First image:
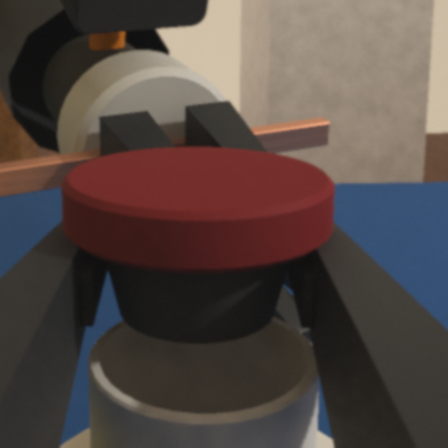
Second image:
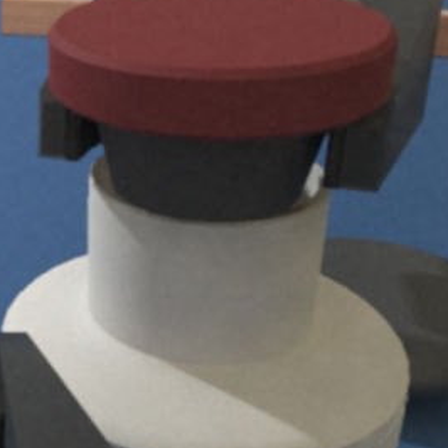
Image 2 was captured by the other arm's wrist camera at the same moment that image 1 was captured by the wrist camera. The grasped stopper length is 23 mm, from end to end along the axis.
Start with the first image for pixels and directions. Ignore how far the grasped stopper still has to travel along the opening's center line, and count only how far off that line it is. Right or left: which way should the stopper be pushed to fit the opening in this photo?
It should be pushed to the right.

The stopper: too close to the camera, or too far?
Too far

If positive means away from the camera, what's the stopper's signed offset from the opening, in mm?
+10.0 mm

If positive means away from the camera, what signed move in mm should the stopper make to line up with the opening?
-10.0 mm
